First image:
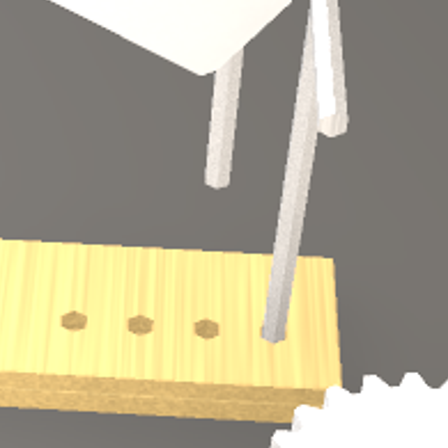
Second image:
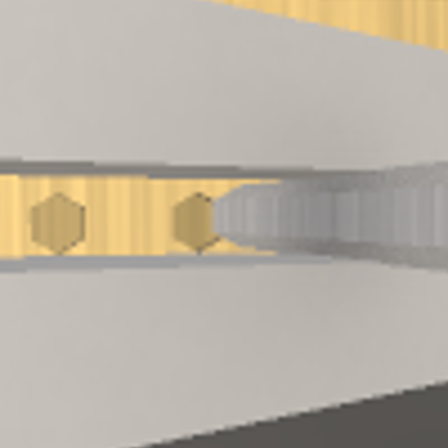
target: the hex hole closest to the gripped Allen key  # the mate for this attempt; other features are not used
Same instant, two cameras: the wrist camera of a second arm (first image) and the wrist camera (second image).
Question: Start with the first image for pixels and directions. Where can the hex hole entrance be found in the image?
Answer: [206, 329]
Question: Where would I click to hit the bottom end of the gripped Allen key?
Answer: [216, 181]
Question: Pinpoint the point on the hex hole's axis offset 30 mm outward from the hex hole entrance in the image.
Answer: [222, 187]
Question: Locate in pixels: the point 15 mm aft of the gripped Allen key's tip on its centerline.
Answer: [225, 100]
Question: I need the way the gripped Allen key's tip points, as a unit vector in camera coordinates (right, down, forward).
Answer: [-0.03, 0.71, 0.70]
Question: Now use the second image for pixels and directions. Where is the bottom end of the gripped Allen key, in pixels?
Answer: [240, 216]
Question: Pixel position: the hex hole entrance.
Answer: [198, 222]
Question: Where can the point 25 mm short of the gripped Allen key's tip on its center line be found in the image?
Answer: [306, 216]
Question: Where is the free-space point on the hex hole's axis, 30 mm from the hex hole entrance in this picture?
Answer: [253, 226]
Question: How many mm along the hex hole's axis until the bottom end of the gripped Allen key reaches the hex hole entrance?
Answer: 30.7 mm
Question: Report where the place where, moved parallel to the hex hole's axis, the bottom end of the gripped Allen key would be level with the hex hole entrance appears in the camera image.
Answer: [186, 214]
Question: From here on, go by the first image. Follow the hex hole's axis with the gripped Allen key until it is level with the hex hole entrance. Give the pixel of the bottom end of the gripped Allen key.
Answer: [201, 325]
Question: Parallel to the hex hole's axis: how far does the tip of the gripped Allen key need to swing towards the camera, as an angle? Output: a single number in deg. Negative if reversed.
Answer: 0
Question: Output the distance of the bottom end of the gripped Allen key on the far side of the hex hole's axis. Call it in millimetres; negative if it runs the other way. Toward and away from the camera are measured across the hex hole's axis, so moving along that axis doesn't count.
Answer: 0.5
